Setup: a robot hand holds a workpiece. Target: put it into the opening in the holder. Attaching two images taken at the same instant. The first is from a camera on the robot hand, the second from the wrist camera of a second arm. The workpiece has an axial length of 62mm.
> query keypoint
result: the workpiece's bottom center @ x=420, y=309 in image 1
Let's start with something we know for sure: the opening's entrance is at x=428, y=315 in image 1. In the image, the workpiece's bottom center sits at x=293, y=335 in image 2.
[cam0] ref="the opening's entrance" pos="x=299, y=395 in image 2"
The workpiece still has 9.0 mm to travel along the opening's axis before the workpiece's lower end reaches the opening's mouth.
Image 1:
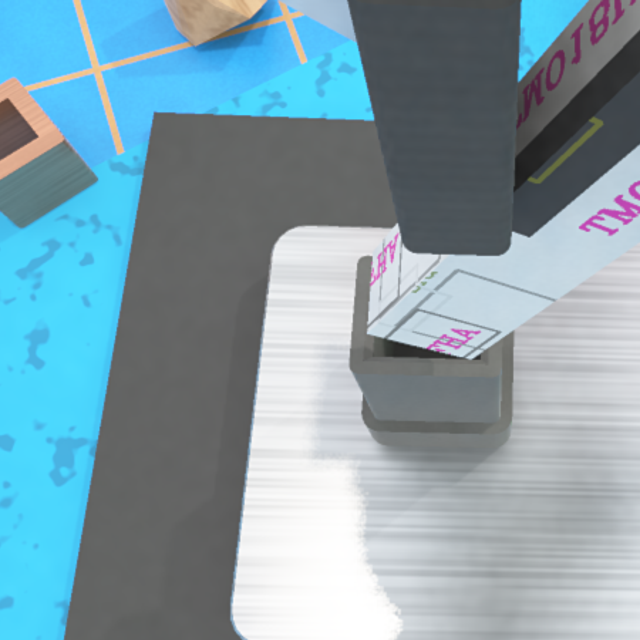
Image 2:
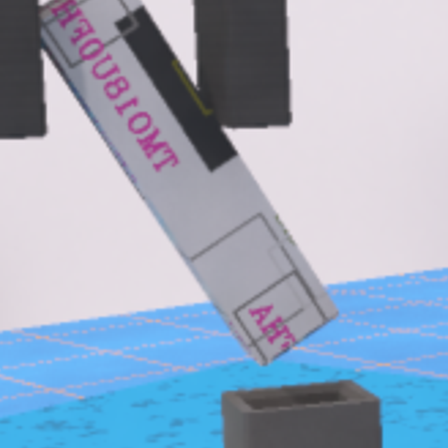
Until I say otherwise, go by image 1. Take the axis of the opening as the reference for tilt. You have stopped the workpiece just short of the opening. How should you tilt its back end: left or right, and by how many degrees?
Left, 30°
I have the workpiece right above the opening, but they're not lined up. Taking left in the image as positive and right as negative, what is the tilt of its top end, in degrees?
-30°
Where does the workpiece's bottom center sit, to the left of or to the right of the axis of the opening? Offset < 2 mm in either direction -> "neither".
neither
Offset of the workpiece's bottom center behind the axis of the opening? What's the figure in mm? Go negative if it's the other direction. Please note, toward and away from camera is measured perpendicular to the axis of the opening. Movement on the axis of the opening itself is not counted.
-3
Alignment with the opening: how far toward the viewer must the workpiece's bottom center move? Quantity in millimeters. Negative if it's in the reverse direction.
-3
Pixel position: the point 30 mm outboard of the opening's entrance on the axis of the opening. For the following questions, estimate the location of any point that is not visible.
x=405, y=198
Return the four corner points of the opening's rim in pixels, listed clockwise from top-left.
x=377, y=274, x=483, y=277, x=480, y=356, x=371, y=353
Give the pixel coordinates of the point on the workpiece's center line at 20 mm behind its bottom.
x=498, y=238
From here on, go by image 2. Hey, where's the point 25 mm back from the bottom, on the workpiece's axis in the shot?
x=206, y=202
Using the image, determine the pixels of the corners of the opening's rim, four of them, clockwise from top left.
x=242, y=393, x=337, y=384, x=358, y=398, x=259, y=407
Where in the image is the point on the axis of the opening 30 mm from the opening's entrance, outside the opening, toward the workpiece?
x=291, y=201
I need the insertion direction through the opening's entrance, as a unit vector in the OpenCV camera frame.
[0.03, 0.99, 0.14]
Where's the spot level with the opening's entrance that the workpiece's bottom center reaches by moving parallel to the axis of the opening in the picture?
x=295, y=392
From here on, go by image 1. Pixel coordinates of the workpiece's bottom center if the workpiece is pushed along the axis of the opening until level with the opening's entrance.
x=426, y=335
